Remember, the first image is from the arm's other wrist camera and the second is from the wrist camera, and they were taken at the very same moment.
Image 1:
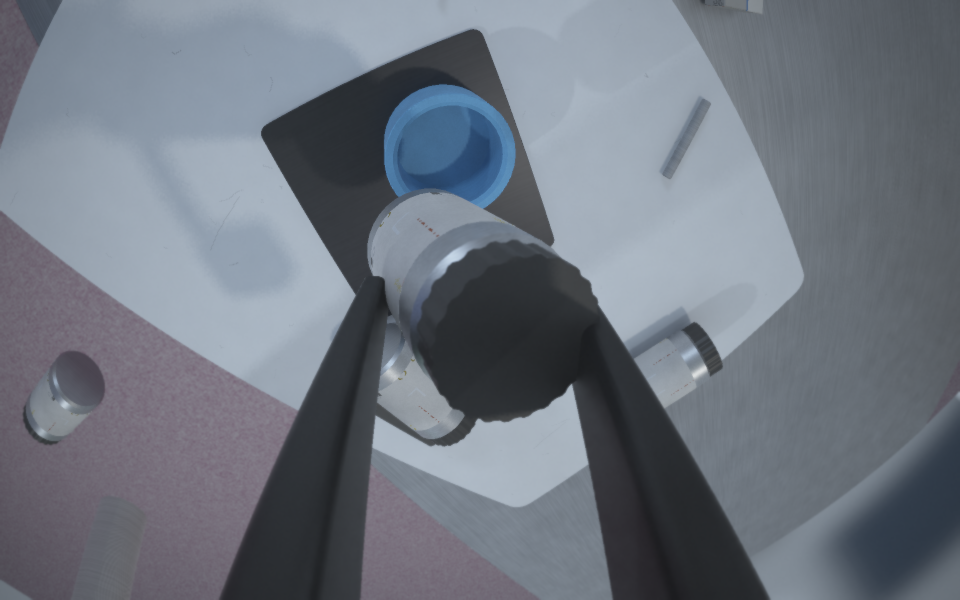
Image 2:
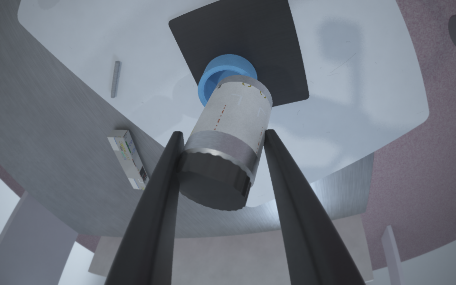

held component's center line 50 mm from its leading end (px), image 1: [470, 292]
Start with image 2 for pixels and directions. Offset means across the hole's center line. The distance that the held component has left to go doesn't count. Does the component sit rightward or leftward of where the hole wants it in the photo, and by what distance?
Rightward, 14.8 mm
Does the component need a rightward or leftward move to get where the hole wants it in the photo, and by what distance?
Leftward, 14.8 mm
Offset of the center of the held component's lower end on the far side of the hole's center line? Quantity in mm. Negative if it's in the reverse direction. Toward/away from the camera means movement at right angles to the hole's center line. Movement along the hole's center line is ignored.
-23.3
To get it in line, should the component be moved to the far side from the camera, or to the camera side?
To the far side from the camera, 23.3 mm.
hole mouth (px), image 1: [451, 158]
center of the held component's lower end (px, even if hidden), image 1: [425, 246]
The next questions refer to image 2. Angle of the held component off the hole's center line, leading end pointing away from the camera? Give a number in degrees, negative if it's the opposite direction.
-11
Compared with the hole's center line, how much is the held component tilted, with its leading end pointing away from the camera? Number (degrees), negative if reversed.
-11
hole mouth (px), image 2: [227, 93]
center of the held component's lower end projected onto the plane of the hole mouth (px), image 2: [245, 75]
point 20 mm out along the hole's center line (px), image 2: [225, 103]
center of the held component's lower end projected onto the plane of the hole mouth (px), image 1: [416, 204]
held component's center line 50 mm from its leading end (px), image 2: [225, 147]
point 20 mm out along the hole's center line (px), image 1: [457, 171]
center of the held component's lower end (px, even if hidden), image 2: [243, 98]
